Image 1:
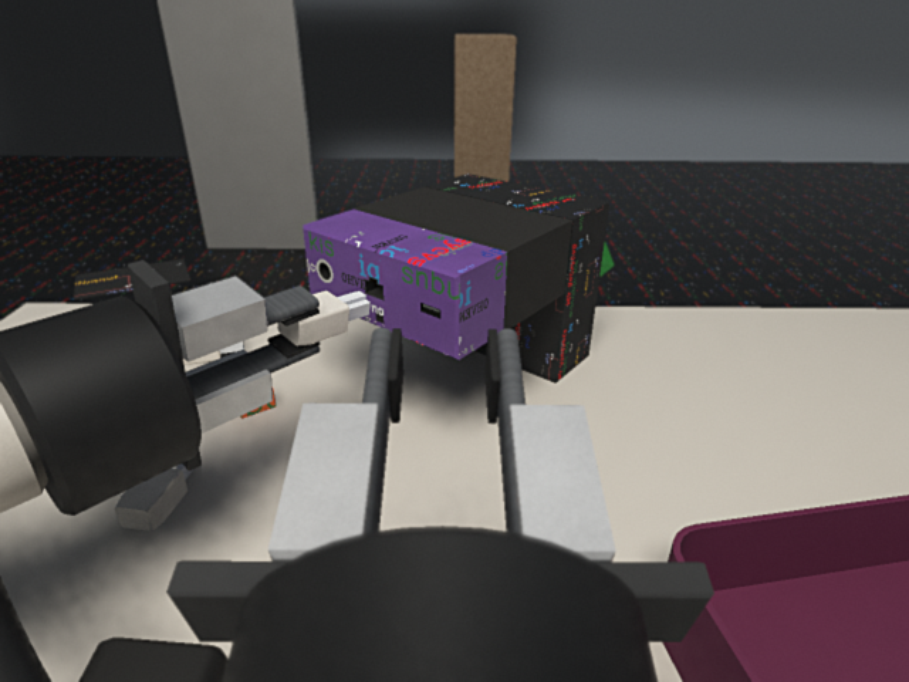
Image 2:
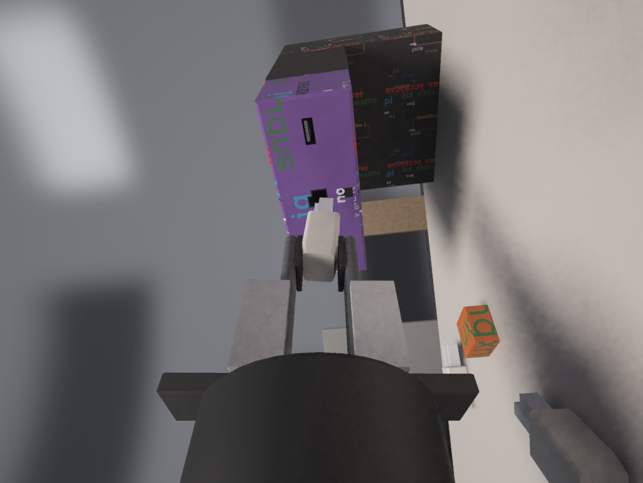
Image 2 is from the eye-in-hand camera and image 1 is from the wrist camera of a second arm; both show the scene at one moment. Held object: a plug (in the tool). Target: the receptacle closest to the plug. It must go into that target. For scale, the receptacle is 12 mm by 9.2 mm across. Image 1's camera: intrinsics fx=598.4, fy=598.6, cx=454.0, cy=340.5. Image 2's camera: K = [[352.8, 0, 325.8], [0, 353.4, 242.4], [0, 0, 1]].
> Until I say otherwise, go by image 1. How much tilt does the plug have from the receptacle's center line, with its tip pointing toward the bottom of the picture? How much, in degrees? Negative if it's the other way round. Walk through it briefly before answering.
Tip at (362, 303)
30 mm back along its center line: (310, 319)
If it were straight, that would be at (312, 325)
The difference has a component of 6.8 px toward the top of the picture
At about 2.27 px/mm, that's 6.8 / 2.27 = 3.0 mm
Its back end leans asin(3.0 / 30) = 6° that way, so its tip points toward the bottom of the picture
Answer: +6
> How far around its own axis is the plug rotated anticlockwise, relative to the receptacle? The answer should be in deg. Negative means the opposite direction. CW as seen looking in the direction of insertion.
-9
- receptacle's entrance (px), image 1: (374, 289)
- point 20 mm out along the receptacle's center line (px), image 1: (343, 303)
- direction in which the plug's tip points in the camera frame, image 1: [0.67, -0.29, 0.69]
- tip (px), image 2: (326, 207)
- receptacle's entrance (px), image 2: (320, 200)
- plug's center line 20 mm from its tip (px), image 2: (322, 233)
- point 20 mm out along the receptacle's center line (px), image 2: (319, 222)
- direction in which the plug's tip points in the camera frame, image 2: [0.08, -0.66, 0.75]
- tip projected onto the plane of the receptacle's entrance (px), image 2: (326, 197)
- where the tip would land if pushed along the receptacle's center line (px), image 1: (376, 296)
